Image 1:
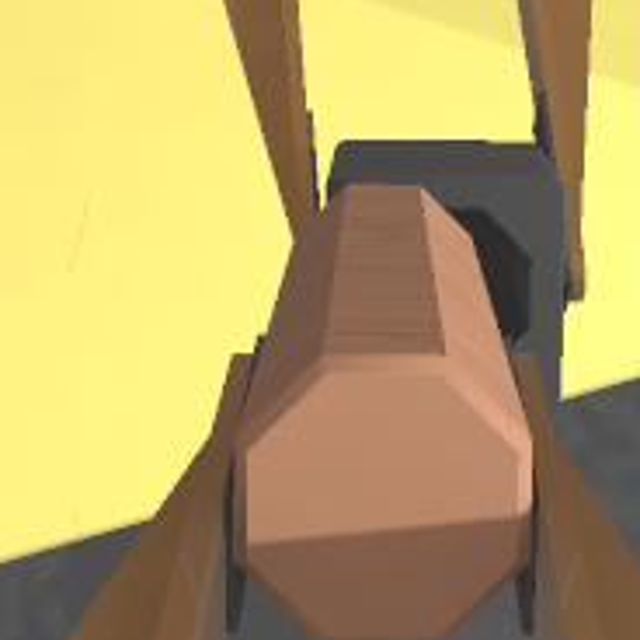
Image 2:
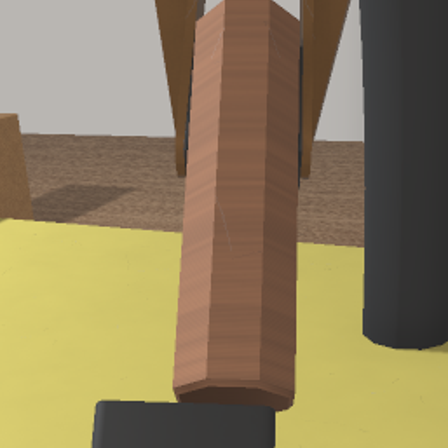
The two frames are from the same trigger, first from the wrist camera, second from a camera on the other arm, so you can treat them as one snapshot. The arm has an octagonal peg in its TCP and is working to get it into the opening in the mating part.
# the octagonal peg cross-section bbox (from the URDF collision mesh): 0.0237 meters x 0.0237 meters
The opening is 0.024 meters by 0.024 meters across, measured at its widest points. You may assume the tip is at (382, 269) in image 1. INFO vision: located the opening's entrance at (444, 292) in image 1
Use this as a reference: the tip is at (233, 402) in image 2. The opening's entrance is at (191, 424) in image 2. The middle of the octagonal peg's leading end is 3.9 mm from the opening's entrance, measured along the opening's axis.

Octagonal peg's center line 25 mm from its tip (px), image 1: (382, 312)
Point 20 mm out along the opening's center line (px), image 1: (450, 329)
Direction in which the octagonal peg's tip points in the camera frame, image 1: [-0.02, -0.10, 0.99]
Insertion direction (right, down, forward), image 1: [-0.02, -0.11, 0.99]
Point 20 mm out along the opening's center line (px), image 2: (196, 332)
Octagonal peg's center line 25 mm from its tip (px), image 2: (238, 286)
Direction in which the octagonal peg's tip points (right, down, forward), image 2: [-0.05, 0.95, -0.32]
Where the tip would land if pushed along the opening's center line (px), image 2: (233, 421)
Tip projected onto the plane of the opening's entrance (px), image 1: (382, 263)

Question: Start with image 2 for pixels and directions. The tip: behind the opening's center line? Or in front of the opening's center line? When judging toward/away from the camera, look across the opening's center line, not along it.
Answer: In front

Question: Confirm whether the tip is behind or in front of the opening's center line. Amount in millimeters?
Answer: 5 mm in front

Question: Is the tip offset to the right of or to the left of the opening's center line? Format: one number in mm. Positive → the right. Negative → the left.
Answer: 8

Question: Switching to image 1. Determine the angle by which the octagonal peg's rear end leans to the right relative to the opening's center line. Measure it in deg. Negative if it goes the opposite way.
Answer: 0
